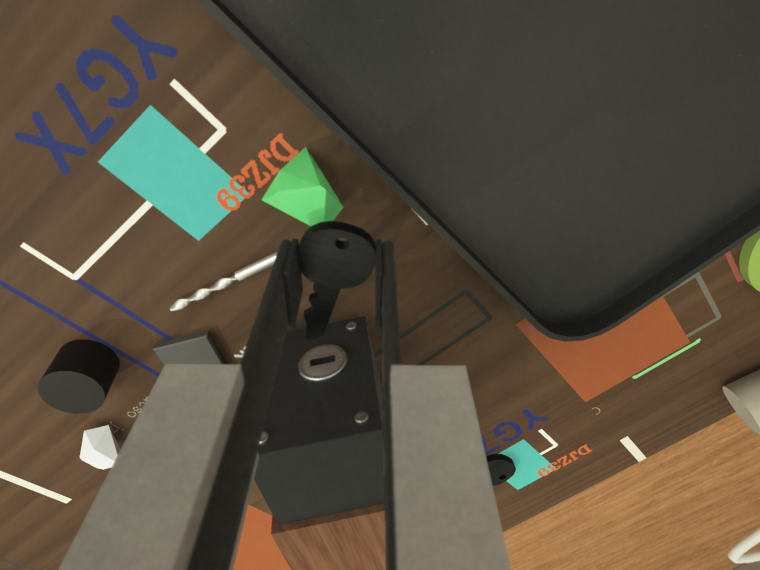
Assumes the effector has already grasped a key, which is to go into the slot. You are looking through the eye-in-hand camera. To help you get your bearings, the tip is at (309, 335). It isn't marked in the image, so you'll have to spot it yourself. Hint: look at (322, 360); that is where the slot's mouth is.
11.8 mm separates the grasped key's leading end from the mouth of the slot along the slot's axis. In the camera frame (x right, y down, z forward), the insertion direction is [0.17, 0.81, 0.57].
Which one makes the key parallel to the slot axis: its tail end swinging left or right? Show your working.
Tip at (309, 335)
30 mm back along its center line: (331, 272)
If it were straight, that would be at (284, 259)
The difference has a component of 40.3 px right
At about 3.46 px/mm, that's 40.3 / 3.46 = 11.6 mm
Its tail end leans asin(11.6 / 30) = 23° that way, so its tip points left
Answer: left

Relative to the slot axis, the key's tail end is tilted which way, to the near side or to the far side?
near side

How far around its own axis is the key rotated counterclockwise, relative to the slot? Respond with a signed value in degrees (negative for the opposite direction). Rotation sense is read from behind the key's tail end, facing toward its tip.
-6

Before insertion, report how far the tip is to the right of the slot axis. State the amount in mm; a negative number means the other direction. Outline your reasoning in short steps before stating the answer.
Tip at (309, 335), slot at (322, 360)
Gap along the axis ≈ 11.8 mm
Pushed straight in, it lands at (317, 361)
Its miss has a component of 4.5 px left
Scale that way ≈ 2.96 px/mm
Offset = 4.5 / 2.96 = 1.5 mm
Answer: -1.5
